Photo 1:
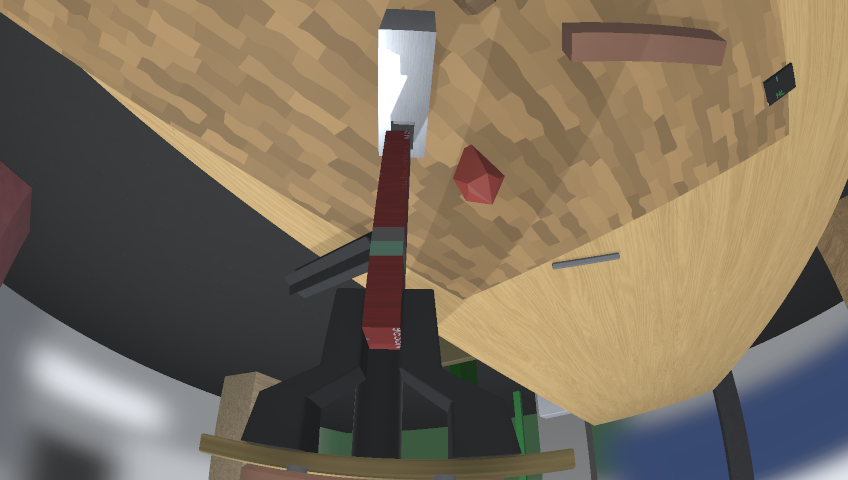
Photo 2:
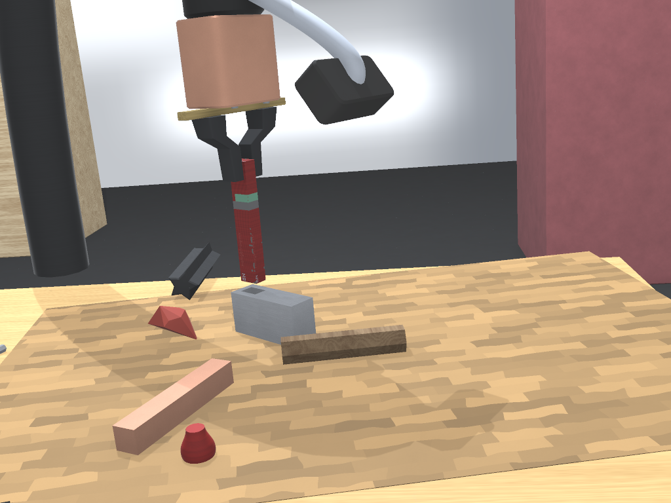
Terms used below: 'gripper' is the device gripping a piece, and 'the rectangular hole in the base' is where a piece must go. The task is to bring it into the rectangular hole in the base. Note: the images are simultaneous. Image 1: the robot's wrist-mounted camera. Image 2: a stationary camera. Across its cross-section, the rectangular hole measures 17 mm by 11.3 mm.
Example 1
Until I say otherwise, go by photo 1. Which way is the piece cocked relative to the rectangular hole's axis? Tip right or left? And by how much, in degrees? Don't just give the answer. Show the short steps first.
Tip at (398, 144)
50 mm back along its center line: (391, 222)
If it were straight, that would be at (391, 223)
The difference has a component of 0.0 px left
At about 2.62 px/mm, that's 0.0 / 2.62 = 0.0 mm
Its tail end leans asin(0.0 / 50) = 0° that way
=> 0°
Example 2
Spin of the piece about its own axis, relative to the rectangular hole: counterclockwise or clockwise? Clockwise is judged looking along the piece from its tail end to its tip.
Counterclockwise
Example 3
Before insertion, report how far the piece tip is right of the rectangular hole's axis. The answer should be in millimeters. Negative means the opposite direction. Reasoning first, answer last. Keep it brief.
Tip at (398, 144), rectangular hole at (402, 135)
Gap along the axis ≈ 8.4 mm
Pushed straight in, it lands at (399, 134)
Its miss has a component of 2.7 px left
Scale that way ≈ 2.02 px/mm
Offset = 2.7 / 2.02 = 1.3 mm
=> -1.3
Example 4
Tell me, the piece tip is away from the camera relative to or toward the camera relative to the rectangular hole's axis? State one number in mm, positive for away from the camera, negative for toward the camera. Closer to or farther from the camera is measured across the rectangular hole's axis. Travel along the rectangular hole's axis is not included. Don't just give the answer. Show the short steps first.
Photo 1: tip at (398, 144), rectangular hole at (402, 135)
Photo 2: tip at (253, 280), rectangular hole at (253, 290)
Let g be the gap along the axis, d the offset away from photo 1's camera, and s the offset to the right in photo 1
s ≈ -1.4 mm
In photo 1 it looks 4.6 mm out along the axis: 0.58 g + 0.82 d + 0.01 s = 4.6
In photo 2 it looks 8.2 mm out along the axis: 0.95 g + 0.24 d - 0.19 s = 8.2
Solving: g = 8.4 mm, d = -0.3 mm
=> -0.3
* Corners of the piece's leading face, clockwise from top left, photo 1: (385, 130), (409, 130), (410, 158), (388, 158)
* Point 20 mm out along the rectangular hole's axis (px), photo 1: (400, 160)
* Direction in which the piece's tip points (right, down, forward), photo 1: [0.00, -0.78, 0.62]
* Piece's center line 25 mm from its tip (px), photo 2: (250, 250)
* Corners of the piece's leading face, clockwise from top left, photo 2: (241, 280), (250, 277), (265, 279), (256, 283)
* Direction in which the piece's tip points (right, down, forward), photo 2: [0.07, 0.96, 0.27]
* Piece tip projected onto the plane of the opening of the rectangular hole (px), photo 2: (254, 290)
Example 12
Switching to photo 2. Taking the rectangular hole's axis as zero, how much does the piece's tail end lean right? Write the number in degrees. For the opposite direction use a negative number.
1
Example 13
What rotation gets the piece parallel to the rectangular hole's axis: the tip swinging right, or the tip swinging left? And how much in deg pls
1° right
